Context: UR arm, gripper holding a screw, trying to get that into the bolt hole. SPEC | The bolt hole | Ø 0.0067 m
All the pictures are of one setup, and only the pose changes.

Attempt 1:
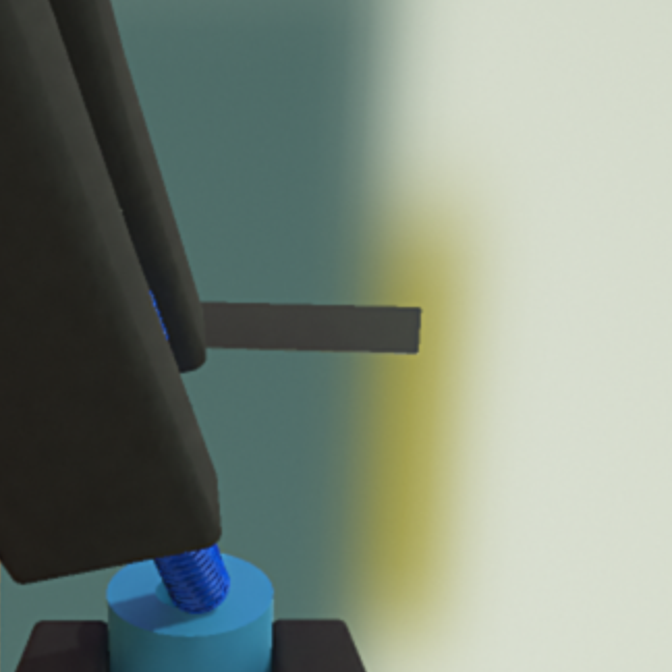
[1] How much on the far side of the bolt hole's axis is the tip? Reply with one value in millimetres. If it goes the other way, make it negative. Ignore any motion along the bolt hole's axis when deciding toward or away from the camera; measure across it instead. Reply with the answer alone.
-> -2

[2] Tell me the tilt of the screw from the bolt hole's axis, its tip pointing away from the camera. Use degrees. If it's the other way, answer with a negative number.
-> 25

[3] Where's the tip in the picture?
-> x=200, y=589

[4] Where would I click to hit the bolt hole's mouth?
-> x=189, y=591

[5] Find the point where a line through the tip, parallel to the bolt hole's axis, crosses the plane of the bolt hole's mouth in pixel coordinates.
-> x=200, y=602

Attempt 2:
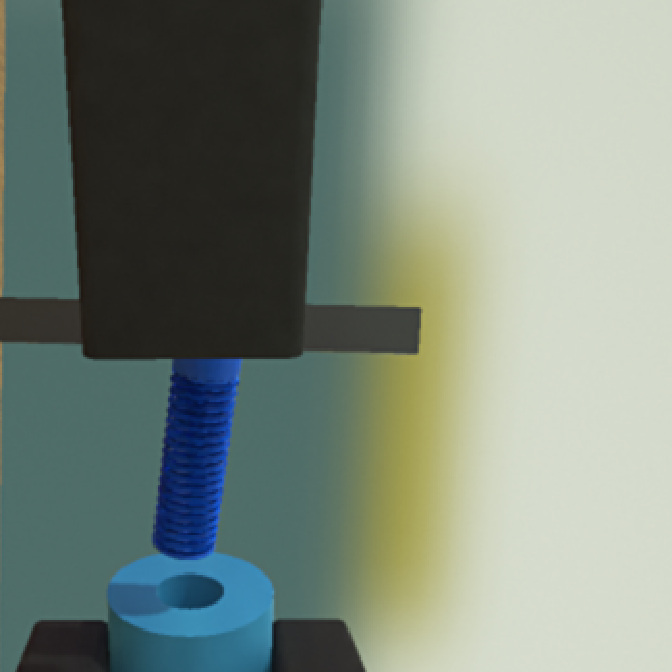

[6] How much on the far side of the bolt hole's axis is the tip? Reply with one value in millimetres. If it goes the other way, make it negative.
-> -2

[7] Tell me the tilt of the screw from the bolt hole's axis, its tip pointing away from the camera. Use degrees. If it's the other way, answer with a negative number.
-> 0

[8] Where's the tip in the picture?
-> x=183, y=545

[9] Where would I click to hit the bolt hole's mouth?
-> x=189, y=591

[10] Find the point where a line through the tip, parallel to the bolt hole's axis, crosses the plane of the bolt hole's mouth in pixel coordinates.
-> x=183, y=600

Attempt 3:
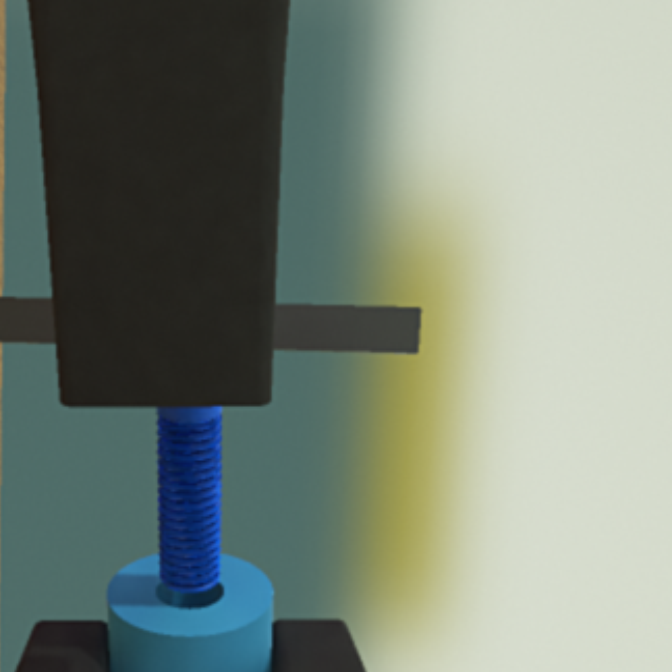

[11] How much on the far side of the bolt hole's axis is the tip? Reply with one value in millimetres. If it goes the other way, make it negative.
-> 0

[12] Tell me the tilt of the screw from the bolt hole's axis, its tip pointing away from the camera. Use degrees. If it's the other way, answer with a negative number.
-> 0

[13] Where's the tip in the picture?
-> x=189, y=577

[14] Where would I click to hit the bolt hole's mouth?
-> x=189, y=591

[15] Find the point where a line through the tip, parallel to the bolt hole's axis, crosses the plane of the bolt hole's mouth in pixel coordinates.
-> x=189, y=591

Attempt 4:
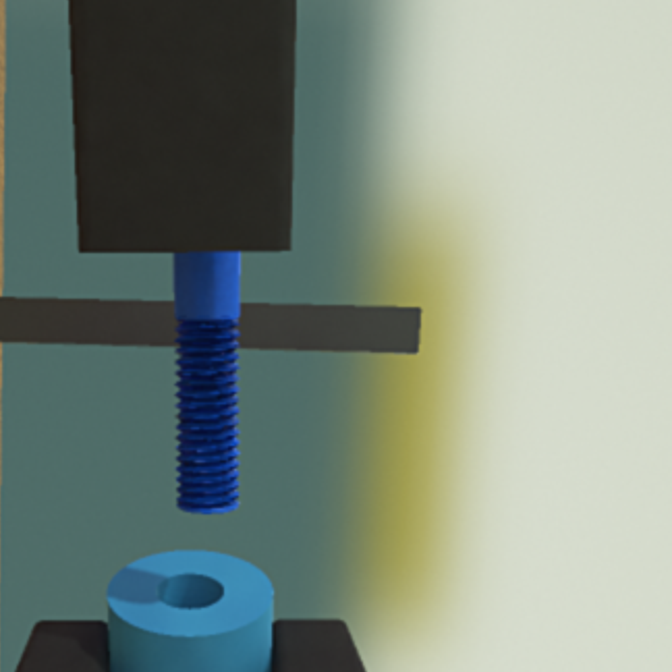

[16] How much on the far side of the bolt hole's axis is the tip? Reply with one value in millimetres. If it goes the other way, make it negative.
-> 0

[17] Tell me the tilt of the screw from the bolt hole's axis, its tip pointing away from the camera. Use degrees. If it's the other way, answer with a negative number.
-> -15

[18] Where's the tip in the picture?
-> x=207, y=507

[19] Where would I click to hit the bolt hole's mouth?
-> x=189, y=591

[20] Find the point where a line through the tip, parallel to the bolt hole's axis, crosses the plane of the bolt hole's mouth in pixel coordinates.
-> x=207, y=590

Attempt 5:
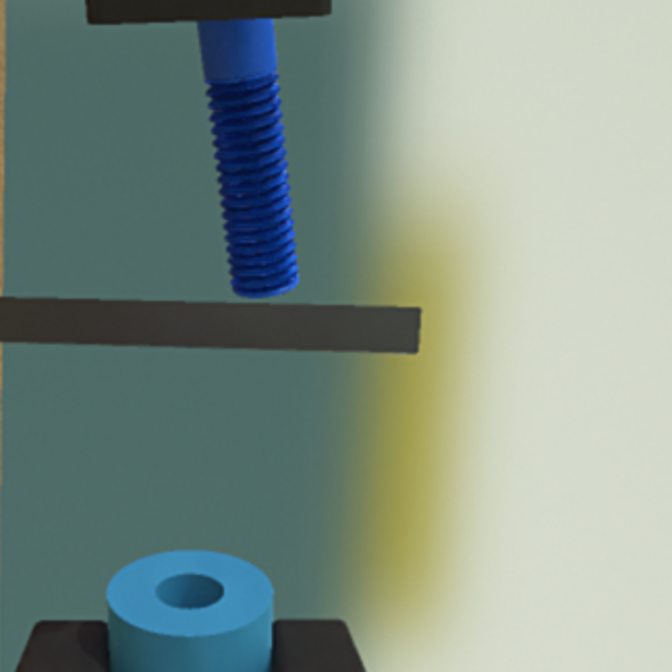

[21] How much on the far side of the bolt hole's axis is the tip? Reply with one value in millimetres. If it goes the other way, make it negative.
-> 3

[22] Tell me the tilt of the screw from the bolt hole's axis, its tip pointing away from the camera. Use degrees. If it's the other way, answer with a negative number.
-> 2

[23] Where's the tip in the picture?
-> x=265, y=286

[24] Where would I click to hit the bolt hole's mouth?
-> x=189, y=591

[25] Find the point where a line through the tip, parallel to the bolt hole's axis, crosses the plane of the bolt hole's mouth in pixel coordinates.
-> x=256, y=577

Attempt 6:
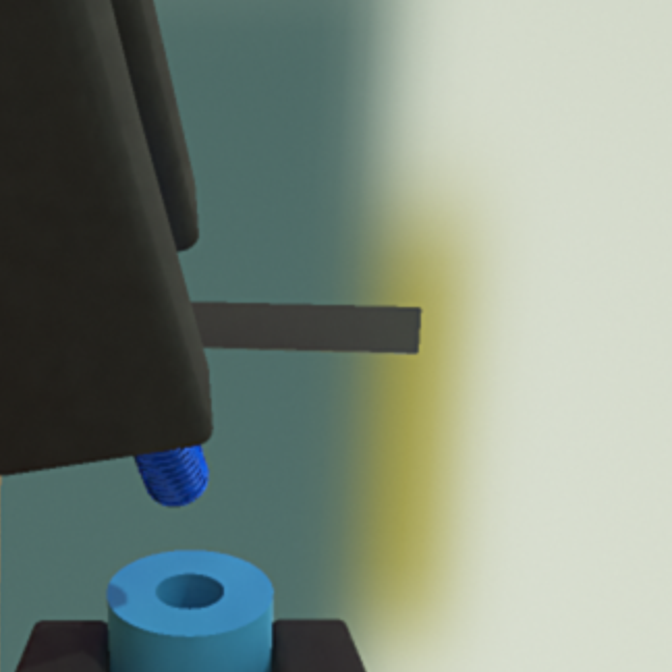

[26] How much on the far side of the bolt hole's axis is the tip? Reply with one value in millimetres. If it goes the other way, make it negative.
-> -1

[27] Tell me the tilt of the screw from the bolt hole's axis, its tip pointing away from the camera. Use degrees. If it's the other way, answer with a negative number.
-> 30

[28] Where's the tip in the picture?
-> x=177, y=481

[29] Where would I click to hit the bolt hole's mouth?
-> x=189, y=591

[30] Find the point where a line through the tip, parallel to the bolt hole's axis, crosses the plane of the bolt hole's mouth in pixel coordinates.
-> x=178, y=594

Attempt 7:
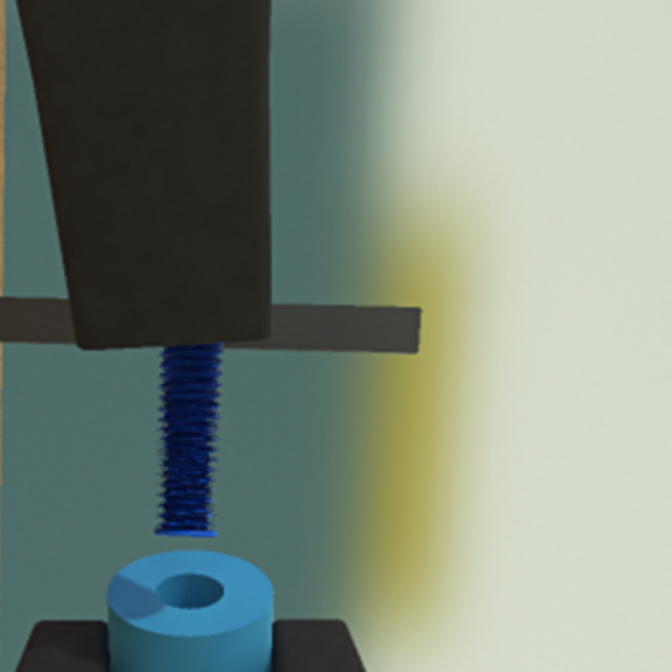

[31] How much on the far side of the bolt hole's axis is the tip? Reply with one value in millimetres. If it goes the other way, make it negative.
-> -3

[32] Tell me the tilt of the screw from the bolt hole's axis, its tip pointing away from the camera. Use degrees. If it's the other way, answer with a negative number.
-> -27

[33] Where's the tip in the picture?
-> x=184, y=535

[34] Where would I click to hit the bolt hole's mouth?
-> x=189, y=591

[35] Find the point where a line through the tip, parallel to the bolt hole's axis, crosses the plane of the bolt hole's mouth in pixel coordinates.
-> x=185, y=607

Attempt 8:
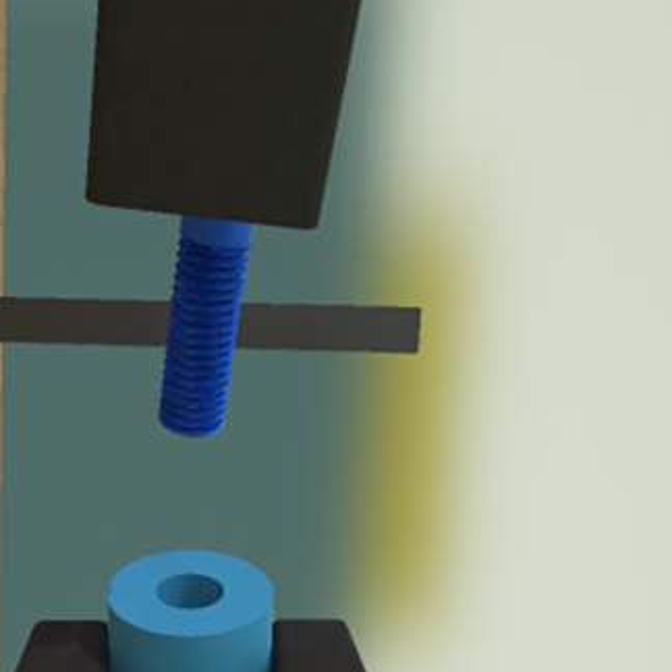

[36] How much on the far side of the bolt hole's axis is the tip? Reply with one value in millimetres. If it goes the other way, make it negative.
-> 0

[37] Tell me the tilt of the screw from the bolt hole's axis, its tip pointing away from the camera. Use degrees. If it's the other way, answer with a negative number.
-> 5

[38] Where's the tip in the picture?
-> x=190, y=422

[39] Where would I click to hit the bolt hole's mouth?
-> x=189, y=591

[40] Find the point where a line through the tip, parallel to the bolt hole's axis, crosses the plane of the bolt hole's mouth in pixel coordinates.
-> x=190, y=590
